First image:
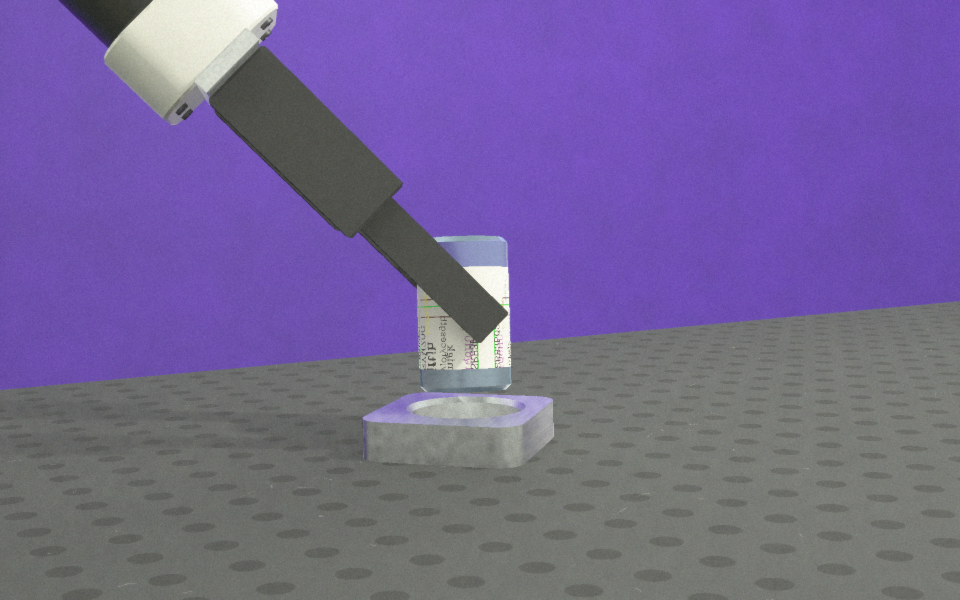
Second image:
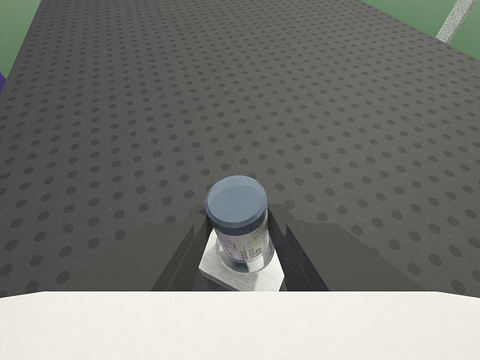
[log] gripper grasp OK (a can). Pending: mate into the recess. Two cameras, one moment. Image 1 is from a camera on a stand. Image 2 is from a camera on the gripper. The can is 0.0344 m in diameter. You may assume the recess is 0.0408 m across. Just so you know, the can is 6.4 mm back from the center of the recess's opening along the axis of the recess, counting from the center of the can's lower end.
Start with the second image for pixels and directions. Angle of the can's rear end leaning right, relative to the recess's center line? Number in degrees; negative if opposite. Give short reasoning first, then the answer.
Leading end at (245, 240)
50 mm back along its center line: (236, 204)
If it were straight, that would be at (246, 204)
The difference has a component of 10.2 px left
At about 1.76 px/mm, that's 10.2 / 1.76 = 5.8 mm
Its rear end leans asin(5.8 / 50) = 7° that way, so its leading end points right
Answer: -7

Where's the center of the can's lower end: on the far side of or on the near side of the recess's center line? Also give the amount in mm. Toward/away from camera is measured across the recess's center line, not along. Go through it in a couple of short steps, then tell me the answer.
The second image: leading end at (245, 240), recess at (245, 244)
The first image: leading end at (465, 390), recess at (466, 406)
Let g be the gap along the axis, d the offset away from the second image's camera, and s the offset to the right in the second image
s ≈ 0.0 mm
In the second image it looks 2.5 mm out along the axis: 0.39 g + 0.92 d = 2.5
In the first image it looks 6.3 mm out along the axis: 0.98 g + 0.02 d - 0.18 s = 6.3
Solving: g = 6.4 mm, d = 0.0 mm
Answer: 0.0 mm
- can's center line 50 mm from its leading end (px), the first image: (462, 256)
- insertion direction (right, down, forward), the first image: [0.01, 1.00, 0.10]
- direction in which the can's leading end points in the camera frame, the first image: [0.03, 1.00, -0.02]
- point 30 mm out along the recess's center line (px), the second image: (245, 225)
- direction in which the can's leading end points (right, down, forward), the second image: [0.12, 0.61, 0.78]
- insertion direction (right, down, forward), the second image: [0.00, 0.61, 0.79]
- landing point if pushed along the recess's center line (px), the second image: (245, 244)
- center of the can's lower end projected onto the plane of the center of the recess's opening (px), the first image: (466, 406)
